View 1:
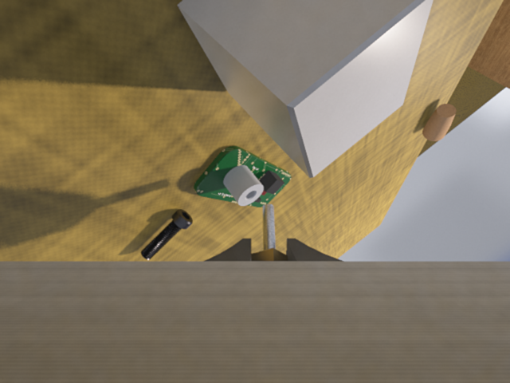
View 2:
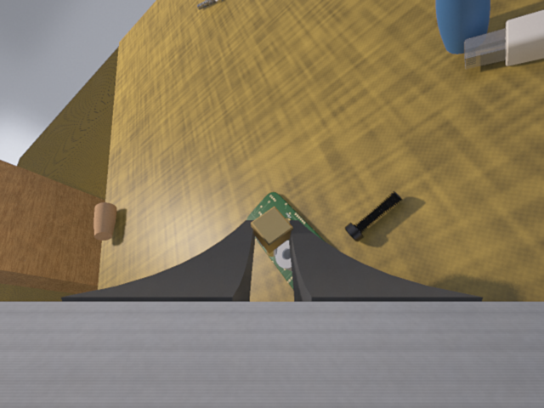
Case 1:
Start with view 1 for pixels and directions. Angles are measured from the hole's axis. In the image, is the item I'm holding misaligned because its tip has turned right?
Yes
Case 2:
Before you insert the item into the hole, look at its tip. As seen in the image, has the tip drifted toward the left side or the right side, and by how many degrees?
The right side, 32 degrees
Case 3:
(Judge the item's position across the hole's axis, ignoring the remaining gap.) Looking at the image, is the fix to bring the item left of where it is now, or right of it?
The fix is to bring it left.
